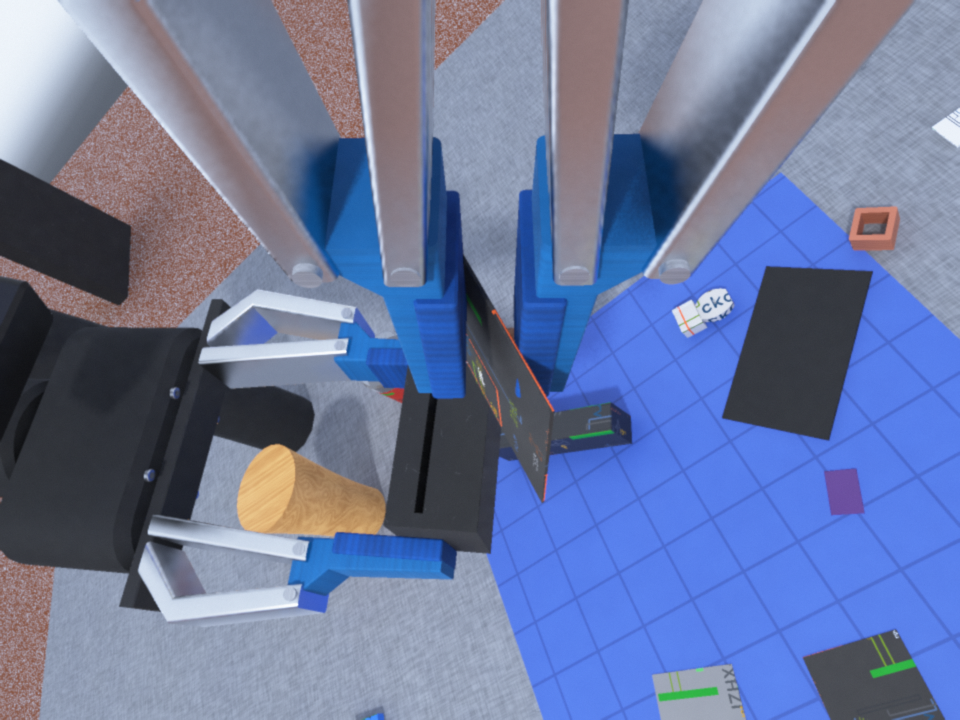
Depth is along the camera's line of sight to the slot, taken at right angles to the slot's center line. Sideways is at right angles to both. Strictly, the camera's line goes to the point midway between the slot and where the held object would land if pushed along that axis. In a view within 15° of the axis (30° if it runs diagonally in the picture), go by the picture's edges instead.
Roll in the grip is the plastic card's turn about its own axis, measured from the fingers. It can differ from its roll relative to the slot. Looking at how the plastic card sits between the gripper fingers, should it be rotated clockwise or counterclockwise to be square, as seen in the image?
Clockwise
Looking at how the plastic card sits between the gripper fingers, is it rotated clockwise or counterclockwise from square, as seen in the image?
Counterclockwise
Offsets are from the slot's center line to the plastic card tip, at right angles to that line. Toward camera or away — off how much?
13.3 mm toward the camera.
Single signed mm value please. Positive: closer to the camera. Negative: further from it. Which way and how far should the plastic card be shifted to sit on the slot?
-13.3
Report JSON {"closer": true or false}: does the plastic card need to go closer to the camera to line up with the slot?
{"closer": false}
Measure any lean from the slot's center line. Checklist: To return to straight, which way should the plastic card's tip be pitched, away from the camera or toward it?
The tip should be pitched 2.4° toward the camera.
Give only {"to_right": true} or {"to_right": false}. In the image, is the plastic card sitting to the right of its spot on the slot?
{"to_right": true}
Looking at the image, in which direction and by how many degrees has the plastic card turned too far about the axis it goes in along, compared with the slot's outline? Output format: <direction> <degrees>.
counterclockwise 31.6
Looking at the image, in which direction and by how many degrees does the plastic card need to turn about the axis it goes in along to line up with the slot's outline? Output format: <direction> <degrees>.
clockwise 31.6
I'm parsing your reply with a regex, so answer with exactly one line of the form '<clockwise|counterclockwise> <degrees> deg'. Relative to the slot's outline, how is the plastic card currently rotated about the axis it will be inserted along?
counterclockwise 31.6 deg
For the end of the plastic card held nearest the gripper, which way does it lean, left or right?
right
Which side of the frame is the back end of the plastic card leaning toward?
Right
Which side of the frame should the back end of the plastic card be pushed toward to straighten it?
Left
